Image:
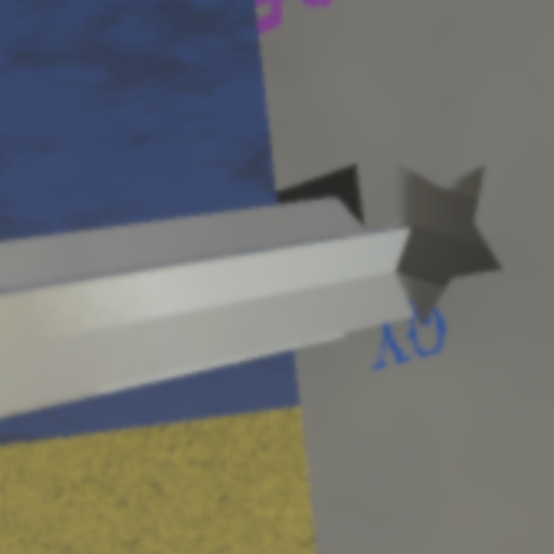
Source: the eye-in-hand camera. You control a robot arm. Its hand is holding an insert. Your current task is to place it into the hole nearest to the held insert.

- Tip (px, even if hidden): [362, 267]
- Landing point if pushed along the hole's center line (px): [392, 276]
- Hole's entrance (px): [432, 235]
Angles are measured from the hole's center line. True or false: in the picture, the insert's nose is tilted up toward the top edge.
True
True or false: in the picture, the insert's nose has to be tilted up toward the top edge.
False
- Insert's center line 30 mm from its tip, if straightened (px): [62, 177]
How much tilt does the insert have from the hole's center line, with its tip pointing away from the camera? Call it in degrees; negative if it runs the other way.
13
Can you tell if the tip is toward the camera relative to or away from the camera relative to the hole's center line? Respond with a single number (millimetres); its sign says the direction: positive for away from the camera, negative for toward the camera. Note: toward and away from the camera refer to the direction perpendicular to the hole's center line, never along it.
2.4
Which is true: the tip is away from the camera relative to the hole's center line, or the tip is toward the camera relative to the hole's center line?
Away
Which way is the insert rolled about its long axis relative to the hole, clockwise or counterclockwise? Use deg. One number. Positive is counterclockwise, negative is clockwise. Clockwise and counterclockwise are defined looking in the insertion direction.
-17
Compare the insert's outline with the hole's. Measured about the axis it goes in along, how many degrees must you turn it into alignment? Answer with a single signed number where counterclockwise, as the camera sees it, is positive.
+17 degrees
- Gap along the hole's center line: 3.4 mm
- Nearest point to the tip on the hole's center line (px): [402, 226]
